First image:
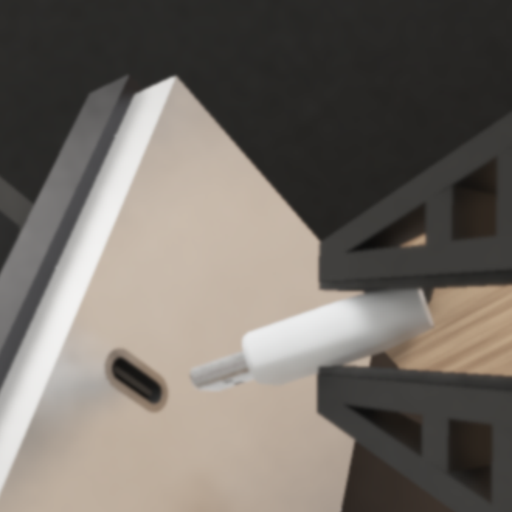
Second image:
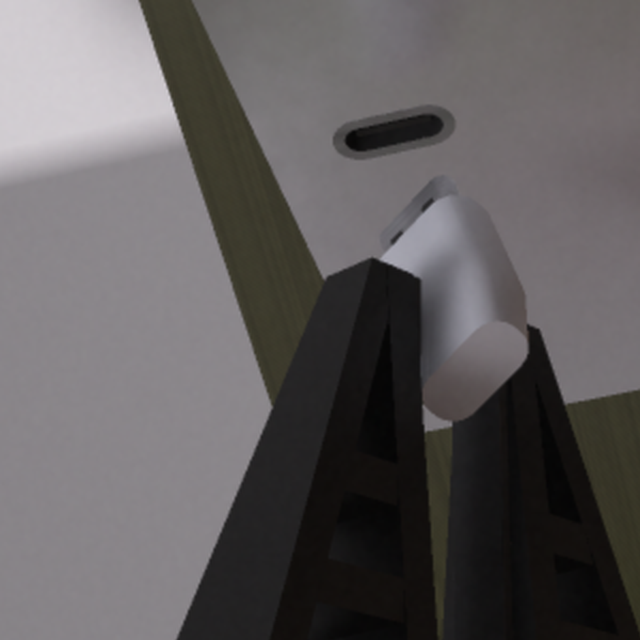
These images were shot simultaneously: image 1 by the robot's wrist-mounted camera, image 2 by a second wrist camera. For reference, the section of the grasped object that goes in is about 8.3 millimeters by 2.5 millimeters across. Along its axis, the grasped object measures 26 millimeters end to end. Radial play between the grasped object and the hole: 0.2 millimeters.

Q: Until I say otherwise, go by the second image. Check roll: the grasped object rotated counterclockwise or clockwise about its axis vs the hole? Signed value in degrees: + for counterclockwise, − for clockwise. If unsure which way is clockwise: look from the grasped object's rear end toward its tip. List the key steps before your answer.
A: Across its tip, its midline runs from (384, 248) to (450, 177)
Matched to the hole, that would run from (370, 229) to (464, 197)
So it's rolled about 31° counterclockwise
=> +31
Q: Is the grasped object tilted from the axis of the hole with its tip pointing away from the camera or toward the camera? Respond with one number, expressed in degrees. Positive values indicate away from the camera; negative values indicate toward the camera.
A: +23
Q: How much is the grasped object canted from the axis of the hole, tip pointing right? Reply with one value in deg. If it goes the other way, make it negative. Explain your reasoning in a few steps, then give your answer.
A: Tip at (417, 213)
20 mm back along its center line: (459, 330)
If it were straight, that would be at (433, 415)
The difference has a component of 31.5 px right
At about 13.74 px/mm, that's 31.5 / 13.74 = 2.3 mm
Its rear end leans asin(2.3 / 20) = 7° that way, so its tip points left
=> -7
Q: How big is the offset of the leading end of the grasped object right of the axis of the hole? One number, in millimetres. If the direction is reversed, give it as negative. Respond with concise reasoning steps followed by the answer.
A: Tip at (417, 213), hole at (394, 132)
Gap along the axis ≈ 9.6 mm
Pushed straight in, it lands at (410, 129)
Its miss has a component of 16.6 px right
Scale that way ≈ 11.61 px/mm
Offset = 16.6 / 11.61 = 1.4 mm
=> +1.4
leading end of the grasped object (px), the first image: (204, 380)
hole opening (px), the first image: (137, 380)
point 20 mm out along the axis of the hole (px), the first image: (269, 365)
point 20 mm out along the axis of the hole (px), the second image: (407, 316)
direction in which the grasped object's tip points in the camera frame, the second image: [-0.17, -0.38, 0.91]
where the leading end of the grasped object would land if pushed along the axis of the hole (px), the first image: (145, 387)
